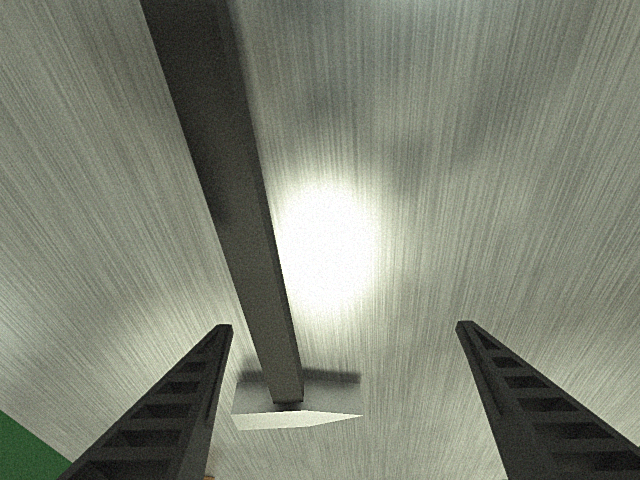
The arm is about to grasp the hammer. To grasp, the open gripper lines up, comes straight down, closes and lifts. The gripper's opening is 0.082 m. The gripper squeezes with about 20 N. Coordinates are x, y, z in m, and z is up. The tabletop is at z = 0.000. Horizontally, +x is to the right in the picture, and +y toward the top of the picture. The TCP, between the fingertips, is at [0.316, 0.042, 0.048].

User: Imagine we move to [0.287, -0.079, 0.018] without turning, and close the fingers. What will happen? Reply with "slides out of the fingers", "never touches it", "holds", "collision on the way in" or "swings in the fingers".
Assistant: collision on the way in

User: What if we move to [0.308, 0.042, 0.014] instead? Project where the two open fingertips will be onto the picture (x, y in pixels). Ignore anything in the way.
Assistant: [230, 267] and [412, 264]

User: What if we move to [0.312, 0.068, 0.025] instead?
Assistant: [224, 234] and [442, 231]
